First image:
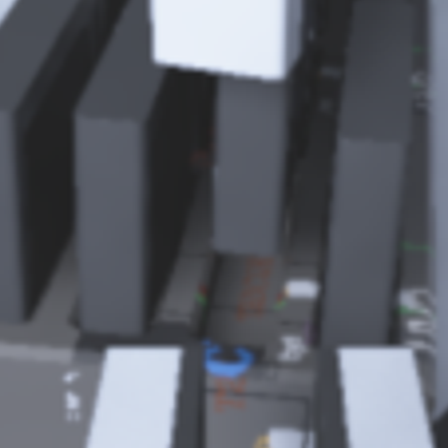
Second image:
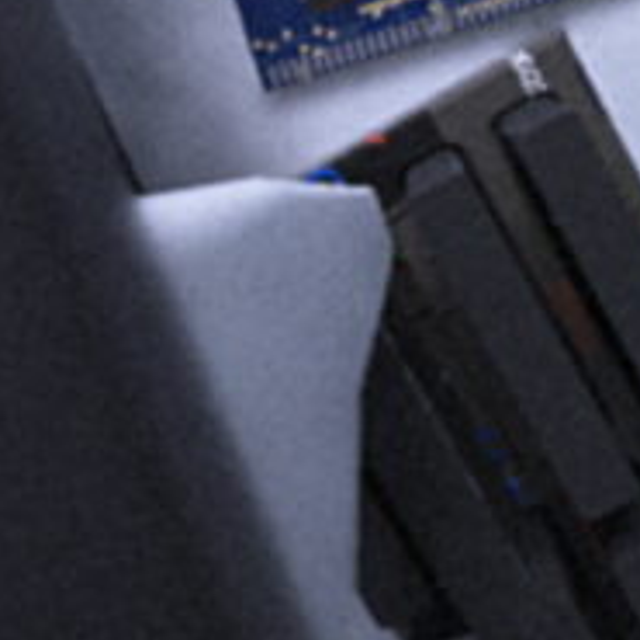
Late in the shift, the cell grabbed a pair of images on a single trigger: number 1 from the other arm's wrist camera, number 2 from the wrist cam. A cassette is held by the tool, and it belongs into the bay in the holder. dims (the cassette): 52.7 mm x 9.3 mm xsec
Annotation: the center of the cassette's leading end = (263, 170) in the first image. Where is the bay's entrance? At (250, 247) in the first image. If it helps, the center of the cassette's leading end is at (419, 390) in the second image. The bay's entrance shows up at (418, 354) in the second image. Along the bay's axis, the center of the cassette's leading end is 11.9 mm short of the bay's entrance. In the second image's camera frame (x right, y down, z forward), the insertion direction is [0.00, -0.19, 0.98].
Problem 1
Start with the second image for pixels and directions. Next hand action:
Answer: Shift the cassette 2.6 mm toward the top of the picture. Then slide it straight in.

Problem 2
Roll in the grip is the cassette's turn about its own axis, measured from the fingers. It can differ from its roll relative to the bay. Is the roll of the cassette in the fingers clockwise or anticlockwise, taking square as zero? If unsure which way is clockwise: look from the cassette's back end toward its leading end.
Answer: anticlockwise
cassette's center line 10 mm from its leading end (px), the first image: (266, 107)
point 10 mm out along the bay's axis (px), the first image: (253, 188)
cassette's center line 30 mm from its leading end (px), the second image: (423, 454)
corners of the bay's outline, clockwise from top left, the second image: (307, 228), (364, 196), (525, 475), (470, 505)
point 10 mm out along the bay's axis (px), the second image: (419, 370)
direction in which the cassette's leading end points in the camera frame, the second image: [0.00, -0.19, 0.98]
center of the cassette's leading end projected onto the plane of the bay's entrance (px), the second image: (419, 370)
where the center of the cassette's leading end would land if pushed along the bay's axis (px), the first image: (259, 241)
